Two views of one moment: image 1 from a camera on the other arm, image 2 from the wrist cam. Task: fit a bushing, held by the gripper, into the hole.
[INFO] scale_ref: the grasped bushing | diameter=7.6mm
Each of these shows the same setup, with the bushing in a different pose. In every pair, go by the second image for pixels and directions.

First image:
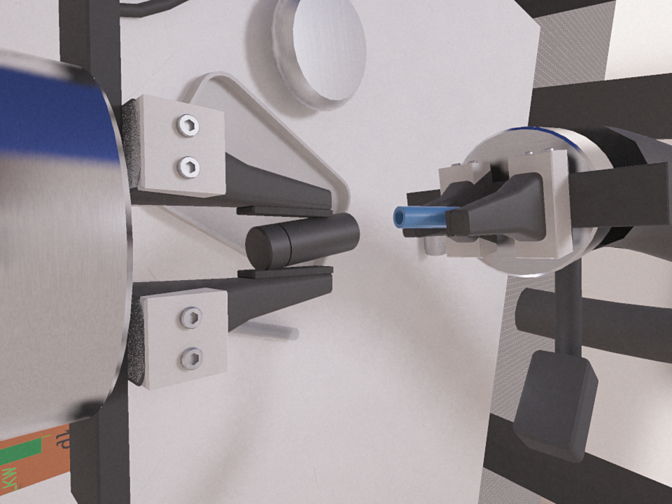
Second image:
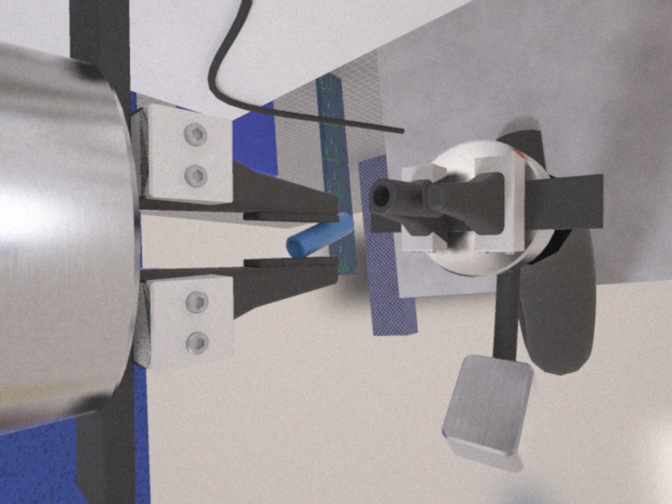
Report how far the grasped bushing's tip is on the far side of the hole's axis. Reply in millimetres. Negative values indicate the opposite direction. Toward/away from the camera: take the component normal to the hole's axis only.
1.3
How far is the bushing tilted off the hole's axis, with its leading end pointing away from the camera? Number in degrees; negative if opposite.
10
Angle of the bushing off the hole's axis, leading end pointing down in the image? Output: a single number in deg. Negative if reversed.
-18

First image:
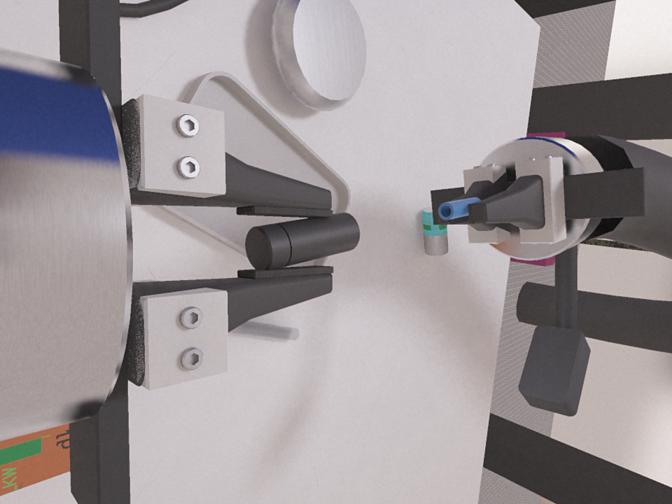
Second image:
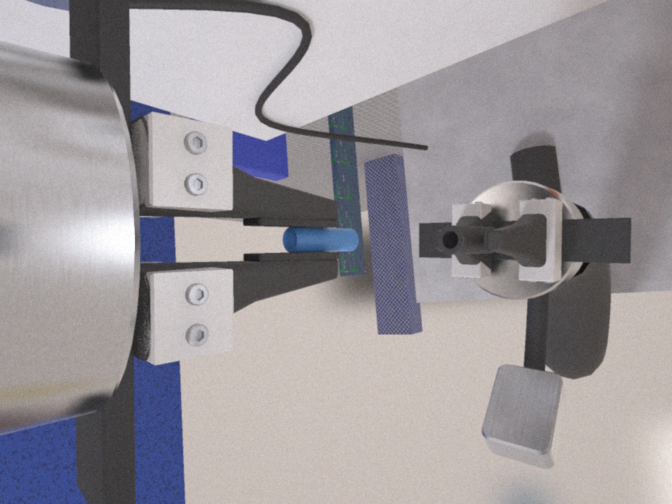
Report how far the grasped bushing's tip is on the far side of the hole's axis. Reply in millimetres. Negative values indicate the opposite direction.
0.0
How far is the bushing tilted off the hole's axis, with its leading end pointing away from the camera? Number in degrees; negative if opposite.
0
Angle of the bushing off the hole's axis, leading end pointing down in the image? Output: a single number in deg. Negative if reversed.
0

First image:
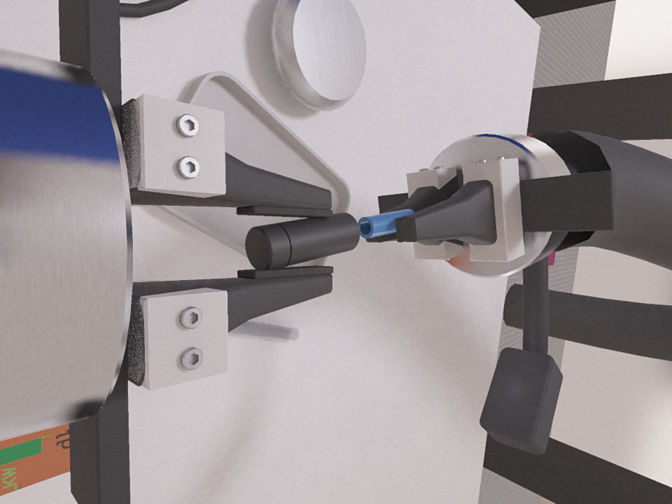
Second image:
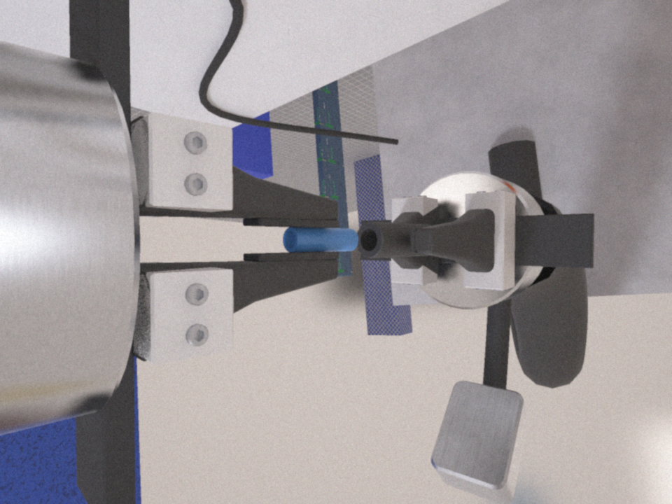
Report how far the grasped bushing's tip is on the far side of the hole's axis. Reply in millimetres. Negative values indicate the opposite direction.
0.0
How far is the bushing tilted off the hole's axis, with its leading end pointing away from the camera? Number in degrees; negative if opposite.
0
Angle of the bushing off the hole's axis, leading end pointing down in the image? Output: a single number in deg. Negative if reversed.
0

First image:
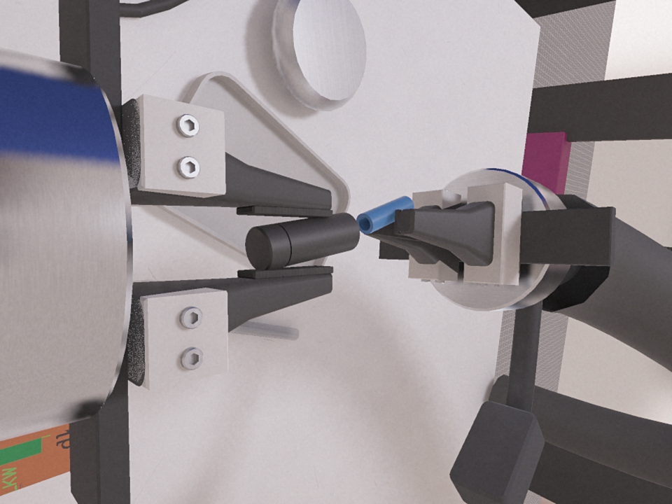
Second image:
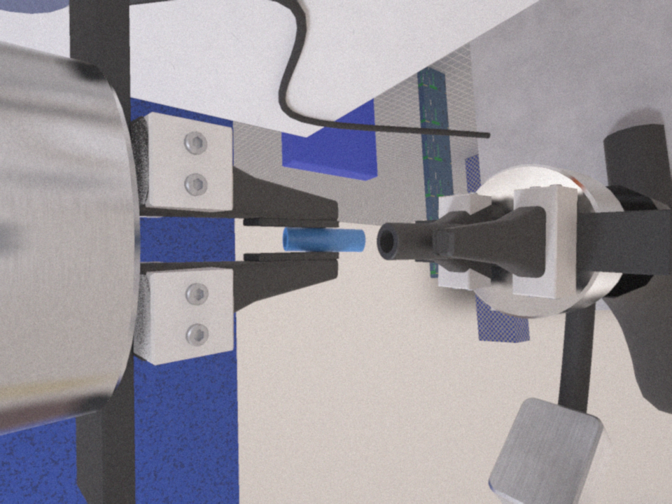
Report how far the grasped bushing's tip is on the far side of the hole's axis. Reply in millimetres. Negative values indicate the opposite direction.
1.4
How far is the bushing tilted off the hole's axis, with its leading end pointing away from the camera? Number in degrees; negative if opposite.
-9
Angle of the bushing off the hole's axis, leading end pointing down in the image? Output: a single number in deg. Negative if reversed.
1

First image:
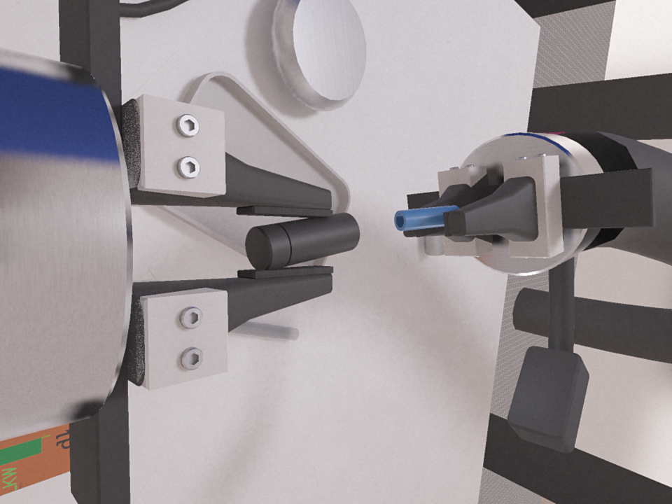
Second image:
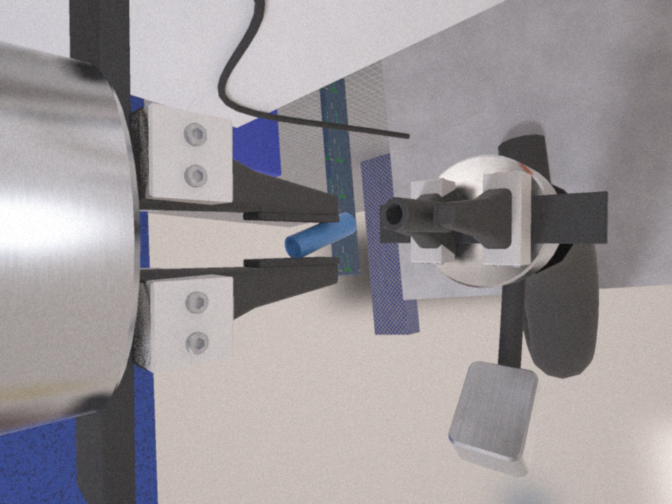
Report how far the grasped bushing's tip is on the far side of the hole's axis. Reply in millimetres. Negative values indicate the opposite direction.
0.2
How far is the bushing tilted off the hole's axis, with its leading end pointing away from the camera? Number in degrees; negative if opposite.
4
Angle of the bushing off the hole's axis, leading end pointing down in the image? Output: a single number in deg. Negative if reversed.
-18
